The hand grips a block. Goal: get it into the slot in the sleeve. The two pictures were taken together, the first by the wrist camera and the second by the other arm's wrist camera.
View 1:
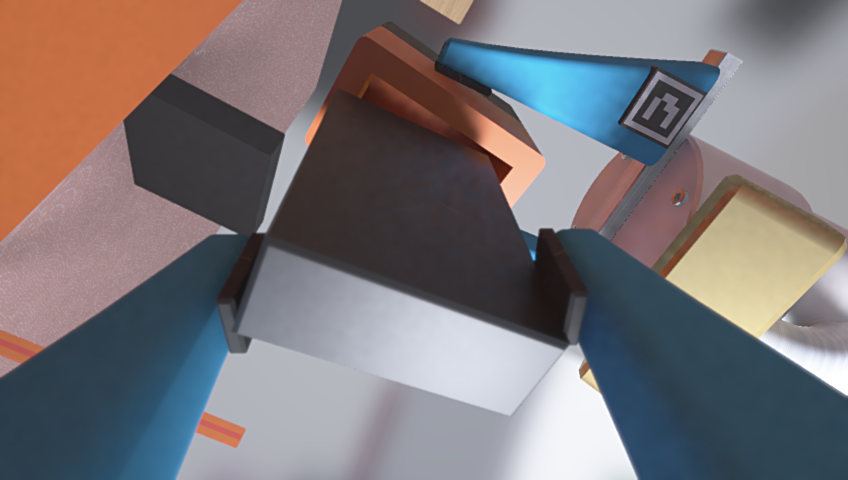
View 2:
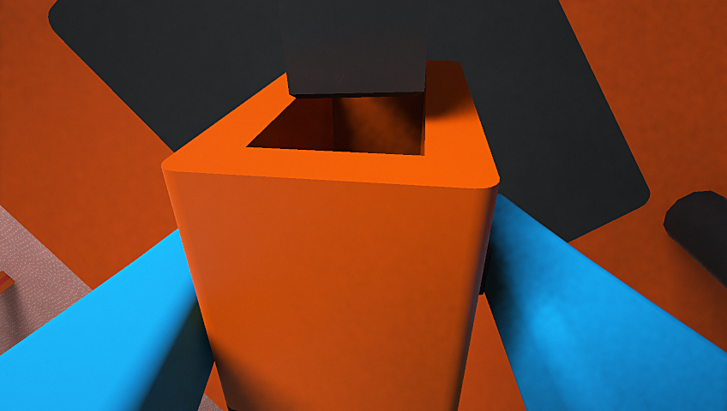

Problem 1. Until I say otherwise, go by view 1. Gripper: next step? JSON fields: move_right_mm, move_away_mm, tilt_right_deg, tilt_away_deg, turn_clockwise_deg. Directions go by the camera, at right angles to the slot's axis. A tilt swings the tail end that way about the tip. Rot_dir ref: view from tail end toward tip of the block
{"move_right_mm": 5.7, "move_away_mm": 1.1, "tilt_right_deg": -4, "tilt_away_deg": -2, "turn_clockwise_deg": 8}

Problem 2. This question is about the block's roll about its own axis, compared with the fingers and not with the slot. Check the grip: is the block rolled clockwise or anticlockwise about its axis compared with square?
Clockwise
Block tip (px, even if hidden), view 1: (403, 149)
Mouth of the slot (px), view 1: (425, 151)
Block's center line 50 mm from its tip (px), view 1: (404, 258)
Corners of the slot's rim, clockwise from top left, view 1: (371, 72), (513, 167), (472, 220), (335, 135)
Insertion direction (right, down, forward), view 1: [0.03, -0.47, 0.88]
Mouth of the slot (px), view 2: (362, 95)
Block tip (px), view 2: (358, 52)
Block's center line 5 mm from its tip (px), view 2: (357, 16)
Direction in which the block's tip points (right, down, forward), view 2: [0.02, 0.82, 0.58]
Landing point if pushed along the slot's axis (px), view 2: (358, 85)
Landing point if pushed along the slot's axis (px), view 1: (404, 143)

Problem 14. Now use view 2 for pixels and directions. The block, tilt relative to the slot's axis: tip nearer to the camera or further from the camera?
Further

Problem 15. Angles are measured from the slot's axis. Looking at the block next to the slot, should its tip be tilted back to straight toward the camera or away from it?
Its tip should be tilted back toward the camera.

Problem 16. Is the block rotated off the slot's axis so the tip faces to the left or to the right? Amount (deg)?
Right, 1.1°
